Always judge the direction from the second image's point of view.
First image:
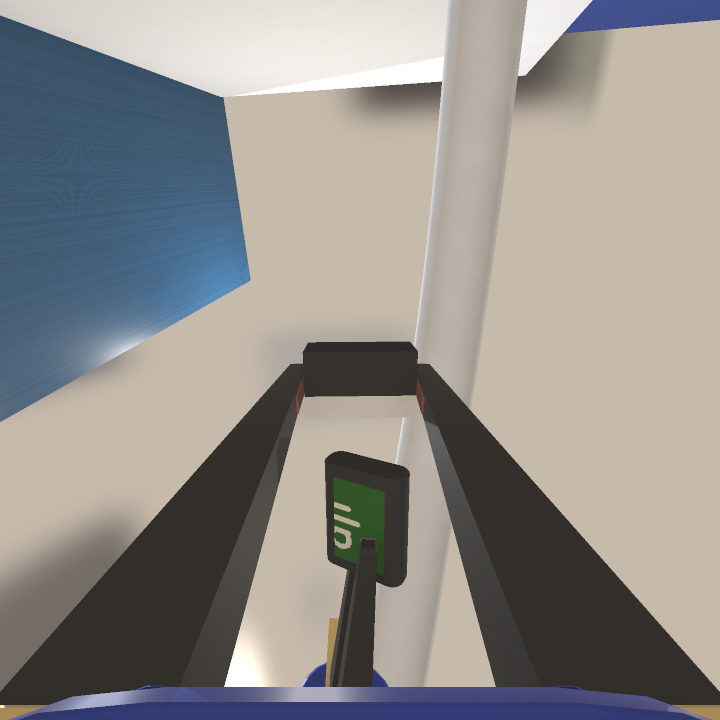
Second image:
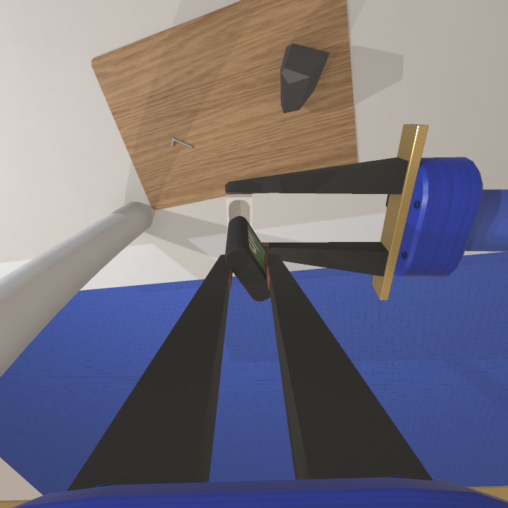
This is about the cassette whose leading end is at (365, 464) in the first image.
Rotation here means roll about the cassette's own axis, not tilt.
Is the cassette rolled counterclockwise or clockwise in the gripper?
Counterclockwise
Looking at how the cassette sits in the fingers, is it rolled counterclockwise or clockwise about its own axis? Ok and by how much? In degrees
Counterclockwise, 30°
